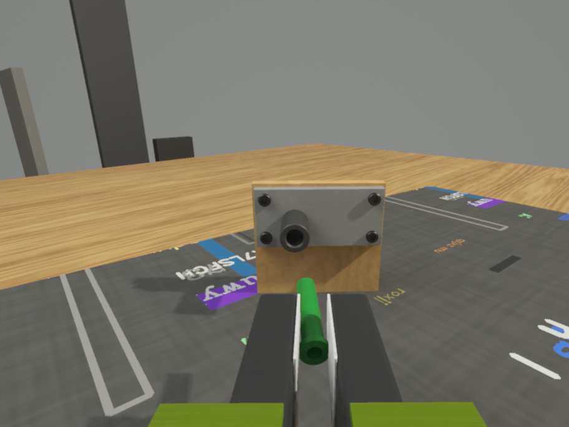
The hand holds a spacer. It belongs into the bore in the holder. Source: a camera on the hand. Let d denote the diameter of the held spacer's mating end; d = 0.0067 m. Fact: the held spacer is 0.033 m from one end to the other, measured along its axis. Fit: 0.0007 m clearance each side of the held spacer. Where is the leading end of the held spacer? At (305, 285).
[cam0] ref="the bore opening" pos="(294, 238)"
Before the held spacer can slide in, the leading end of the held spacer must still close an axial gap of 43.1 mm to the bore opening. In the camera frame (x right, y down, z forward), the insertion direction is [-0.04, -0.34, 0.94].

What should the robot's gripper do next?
Swing the spacer's back end 3° to the left and 5° toward the viewer, pivoting on its leading end. Move the spacer 4.2 mm to the left and 1.5 mm toward the viewer. Then push it straight in.
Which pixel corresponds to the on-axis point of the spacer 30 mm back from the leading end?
(313, 344)
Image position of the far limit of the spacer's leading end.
(305, 293)
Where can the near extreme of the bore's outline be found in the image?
(294, 230)
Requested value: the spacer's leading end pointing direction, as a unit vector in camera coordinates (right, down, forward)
[-0.09, -0.43, 0.90]
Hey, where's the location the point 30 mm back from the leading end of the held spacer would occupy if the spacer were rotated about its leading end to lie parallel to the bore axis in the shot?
(308, 337)
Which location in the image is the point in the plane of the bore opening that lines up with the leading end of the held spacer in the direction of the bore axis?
(303, 241)
